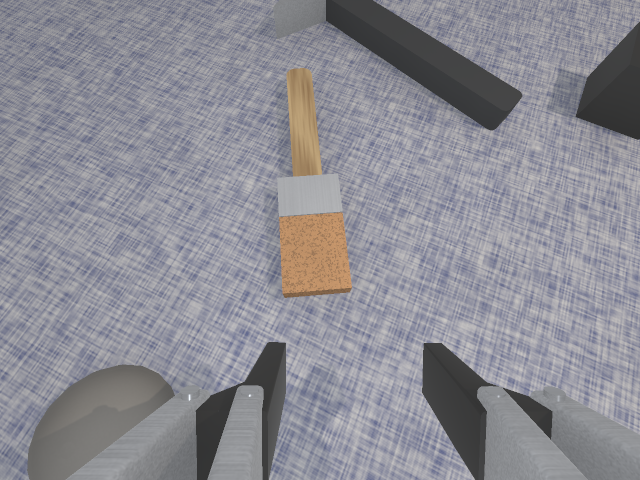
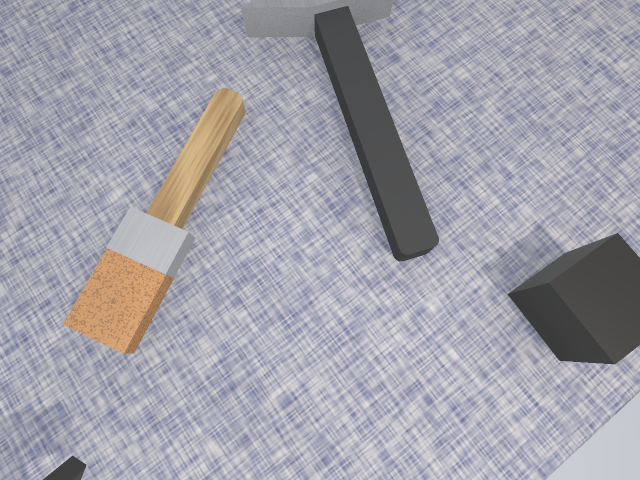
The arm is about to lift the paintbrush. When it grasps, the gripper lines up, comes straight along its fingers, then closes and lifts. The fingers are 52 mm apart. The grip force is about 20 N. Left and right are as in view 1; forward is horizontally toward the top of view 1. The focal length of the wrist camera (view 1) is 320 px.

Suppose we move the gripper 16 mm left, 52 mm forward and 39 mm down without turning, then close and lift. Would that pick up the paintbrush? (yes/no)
yes

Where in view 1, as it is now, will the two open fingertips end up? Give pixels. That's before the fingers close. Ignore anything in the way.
(267, 265) and (361, 266)

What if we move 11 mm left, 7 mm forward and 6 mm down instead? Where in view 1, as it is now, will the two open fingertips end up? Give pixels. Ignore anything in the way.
(260, 348) and (388, 349)

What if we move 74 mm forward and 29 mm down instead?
(296, 221) and (391, 222)

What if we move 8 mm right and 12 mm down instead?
(308, 367) and (433, 368)

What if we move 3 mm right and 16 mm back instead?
(291, 414) and (434, 415)
